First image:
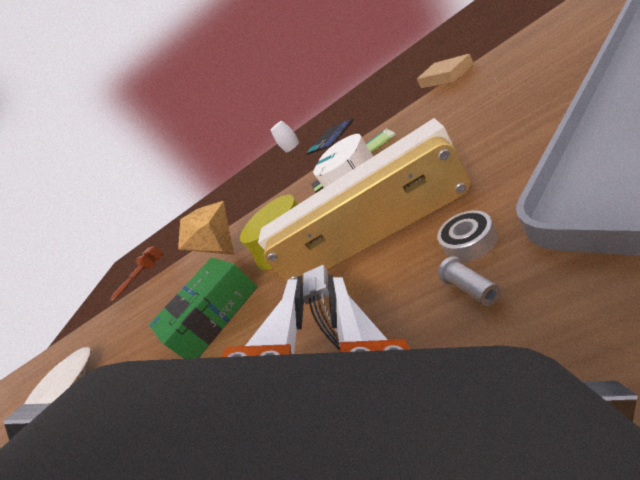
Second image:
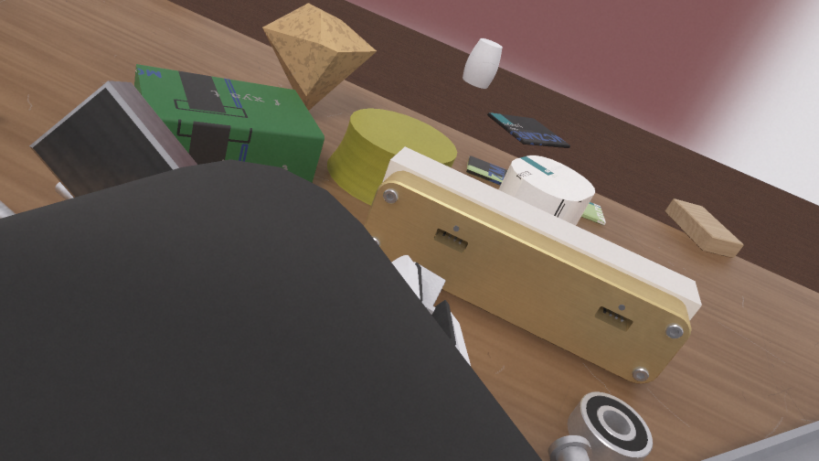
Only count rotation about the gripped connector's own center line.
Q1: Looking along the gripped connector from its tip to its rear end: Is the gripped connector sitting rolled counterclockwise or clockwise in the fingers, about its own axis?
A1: clockwise
